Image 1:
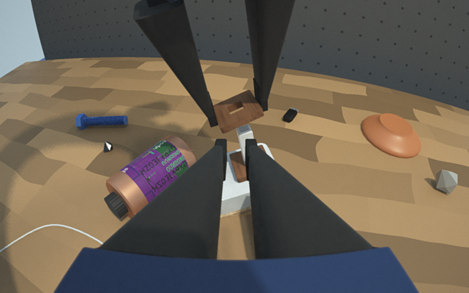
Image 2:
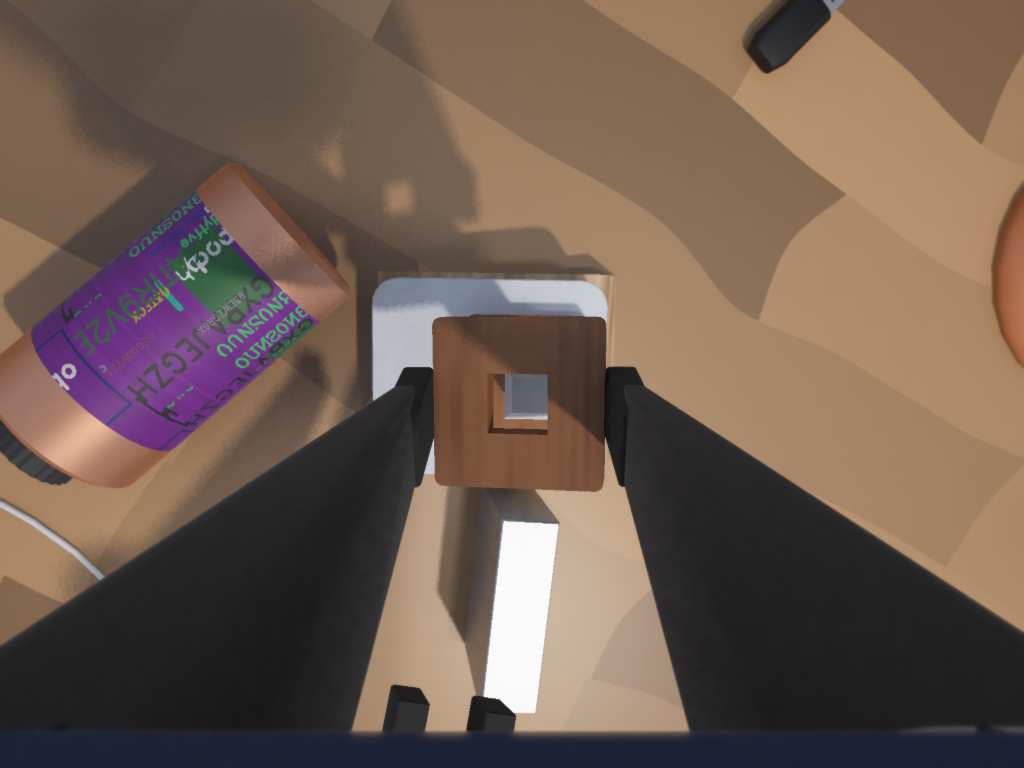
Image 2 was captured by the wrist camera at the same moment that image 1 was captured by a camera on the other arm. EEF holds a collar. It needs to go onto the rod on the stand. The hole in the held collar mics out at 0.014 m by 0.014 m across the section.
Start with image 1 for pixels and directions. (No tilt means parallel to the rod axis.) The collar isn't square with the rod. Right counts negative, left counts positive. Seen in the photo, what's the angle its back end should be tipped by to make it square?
-9°
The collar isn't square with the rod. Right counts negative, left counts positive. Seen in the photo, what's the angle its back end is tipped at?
9°
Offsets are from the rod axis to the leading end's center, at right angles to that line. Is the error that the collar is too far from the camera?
Yes
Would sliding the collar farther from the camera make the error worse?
Yes
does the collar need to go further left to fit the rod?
no
